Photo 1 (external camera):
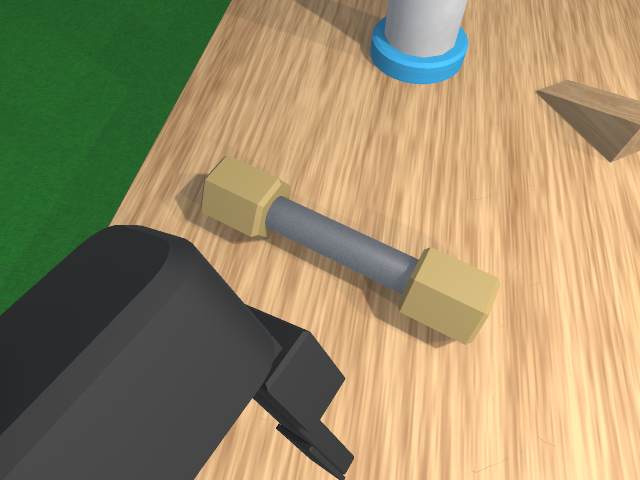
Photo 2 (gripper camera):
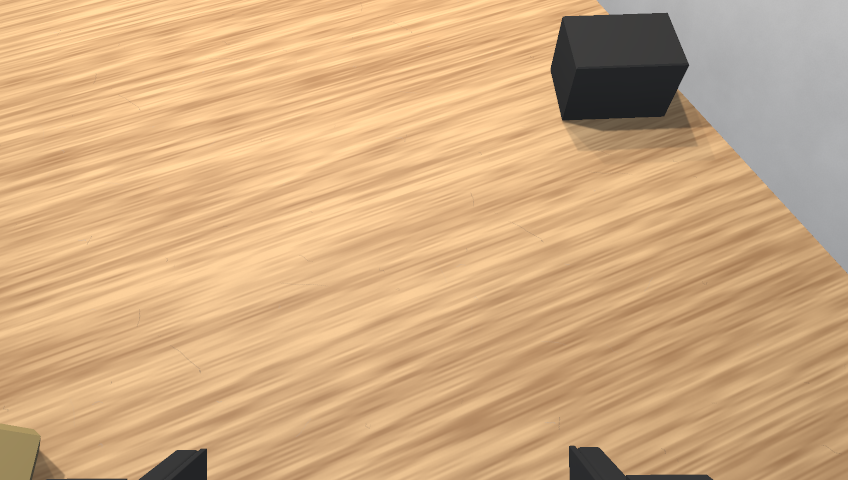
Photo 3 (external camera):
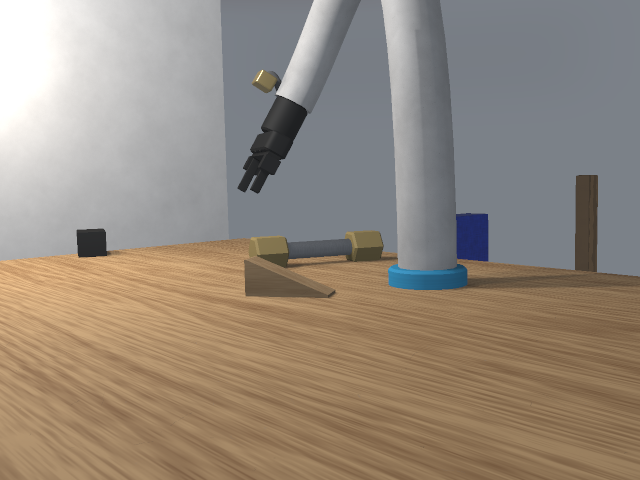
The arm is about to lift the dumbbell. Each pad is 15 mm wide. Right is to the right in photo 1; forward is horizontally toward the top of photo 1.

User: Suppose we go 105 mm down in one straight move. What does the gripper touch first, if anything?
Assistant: The table
